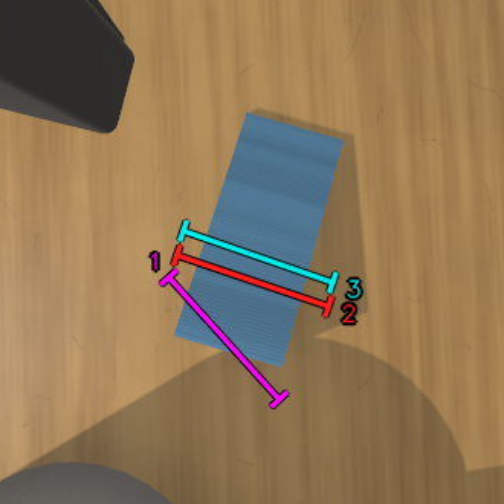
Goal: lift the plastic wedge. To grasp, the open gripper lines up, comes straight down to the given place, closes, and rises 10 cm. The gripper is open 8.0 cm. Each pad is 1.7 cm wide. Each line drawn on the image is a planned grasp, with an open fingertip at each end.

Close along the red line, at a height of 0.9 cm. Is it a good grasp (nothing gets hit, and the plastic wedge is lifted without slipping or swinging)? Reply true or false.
true
